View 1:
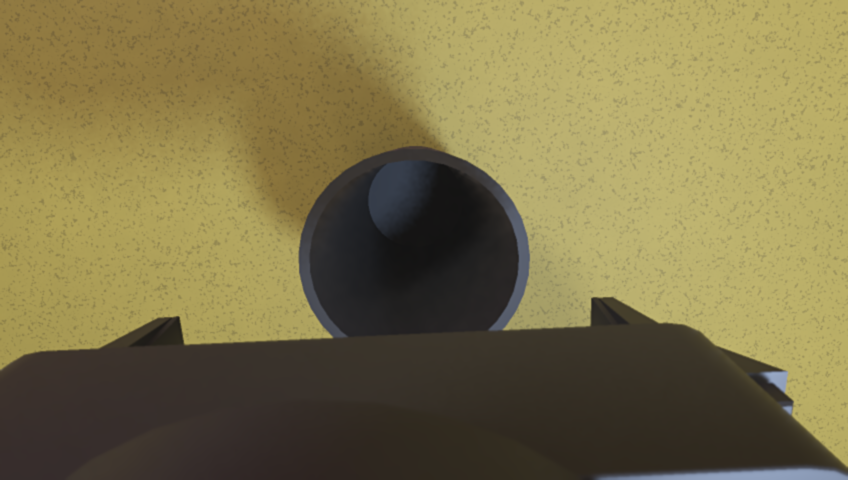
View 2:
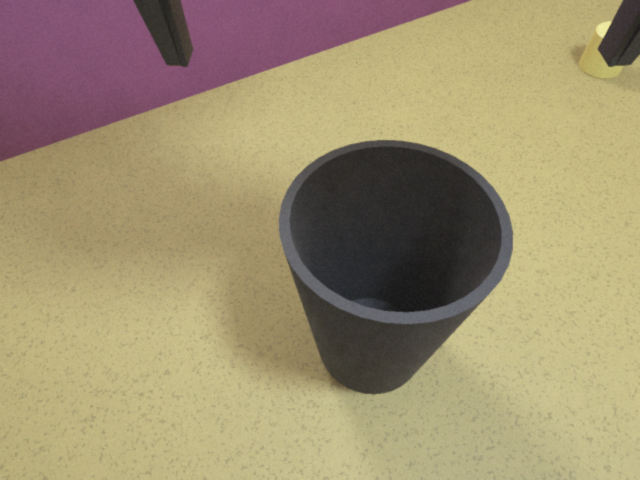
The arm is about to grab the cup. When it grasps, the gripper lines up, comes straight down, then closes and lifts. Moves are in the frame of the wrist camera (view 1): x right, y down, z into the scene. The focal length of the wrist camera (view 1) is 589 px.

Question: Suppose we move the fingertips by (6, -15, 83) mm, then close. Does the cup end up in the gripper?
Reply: Yes

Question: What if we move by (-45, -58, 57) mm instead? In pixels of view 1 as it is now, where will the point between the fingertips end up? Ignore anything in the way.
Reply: (260, 119)

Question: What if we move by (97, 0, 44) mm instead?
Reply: (713, 300)

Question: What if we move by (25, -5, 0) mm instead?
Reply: (493, 297)
